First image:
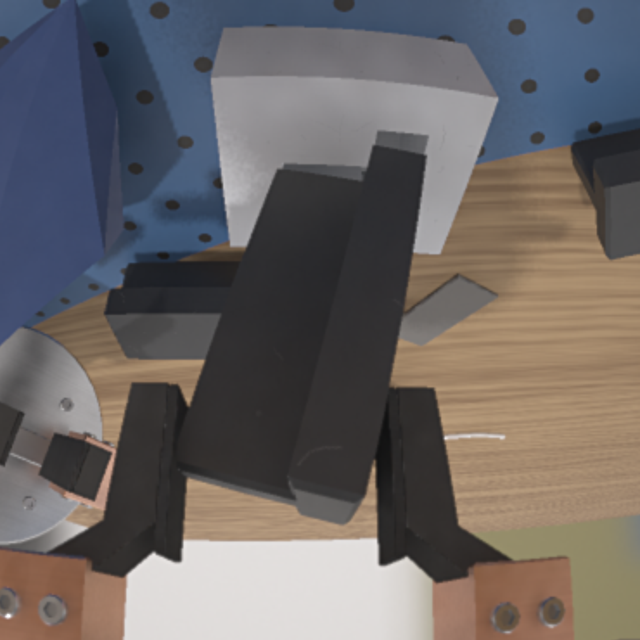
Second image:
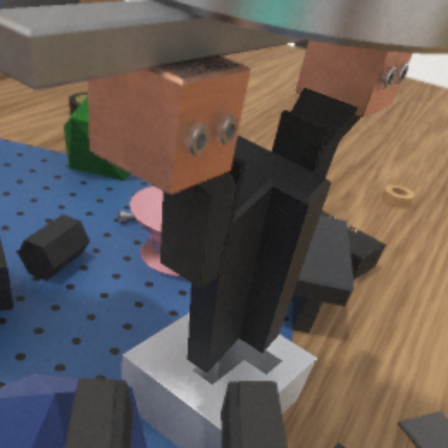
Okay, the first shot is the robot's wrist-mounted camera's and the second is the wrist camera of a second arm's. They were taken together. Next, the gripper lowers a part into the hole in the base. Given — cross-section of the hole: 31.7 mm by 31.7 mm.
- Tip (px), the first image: (347, 189)
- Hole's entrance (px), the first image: (350, 182)
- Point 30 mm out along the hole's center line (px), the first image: (360, 279)
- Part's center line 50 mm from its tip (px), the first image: (291, 393)
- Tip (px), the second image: (221, 341)
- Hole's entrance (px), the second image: (227, 358)
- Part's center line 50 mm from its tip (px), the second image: (238, 240)
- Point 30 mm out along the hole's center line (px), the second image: (245, 295)
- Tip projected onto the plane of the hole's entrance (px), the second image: (218, 354)
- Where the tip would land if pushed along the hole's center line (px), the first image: (345, 170)
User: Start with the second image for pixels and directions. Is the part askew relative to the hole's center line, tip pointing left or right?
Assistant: Right
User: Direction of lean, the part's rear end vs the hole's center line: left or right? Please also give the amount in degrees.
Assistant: Left, 3 degrees
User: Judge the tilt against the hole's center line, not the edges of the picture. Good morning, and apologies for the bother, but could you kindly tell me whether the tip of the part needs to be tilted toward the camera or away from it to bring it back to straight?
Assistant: Toward
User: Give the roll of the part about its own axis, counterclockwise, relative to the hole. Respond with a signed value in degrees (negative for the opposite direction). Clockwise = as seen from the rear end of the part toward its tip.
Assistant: 4
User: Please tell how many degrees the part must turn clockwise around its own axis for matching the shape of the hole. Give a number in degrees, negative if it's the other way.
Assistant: 4
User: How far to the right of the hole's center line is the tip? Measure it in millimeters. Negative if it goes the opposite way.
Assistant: -3.9
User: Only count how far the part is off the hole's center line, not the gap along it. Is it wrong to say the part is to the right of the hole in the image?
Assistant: Yes
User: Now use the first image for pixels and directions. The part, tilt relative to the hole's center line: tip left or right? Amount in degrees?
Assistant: Right, 15 degrees
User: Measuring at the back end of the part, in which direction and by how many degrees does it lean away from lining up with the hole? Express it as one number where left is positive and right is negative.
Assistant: +15°
